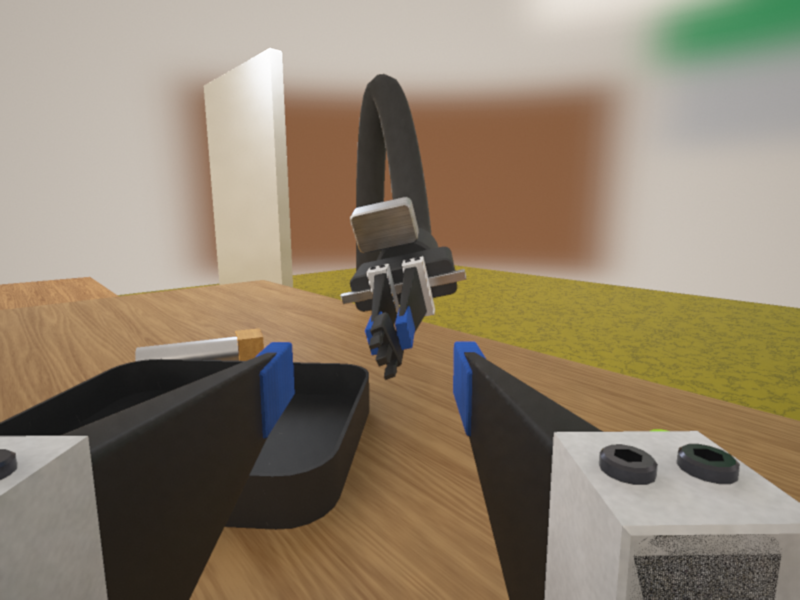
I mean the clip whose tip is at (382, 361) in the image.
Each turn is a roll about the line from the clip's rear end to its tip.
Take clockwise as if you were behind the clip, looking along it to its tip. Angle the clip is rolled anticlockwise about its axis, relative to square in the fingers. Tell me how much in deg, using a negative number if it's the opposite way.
-10.2

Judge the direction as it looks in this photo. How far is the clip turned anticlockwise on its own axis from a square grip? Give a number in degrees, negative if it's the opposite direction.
10.2

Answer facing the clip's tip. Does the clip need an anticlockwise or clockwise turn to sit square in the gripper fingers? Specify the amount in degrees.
clockwise, 10.2 degrees
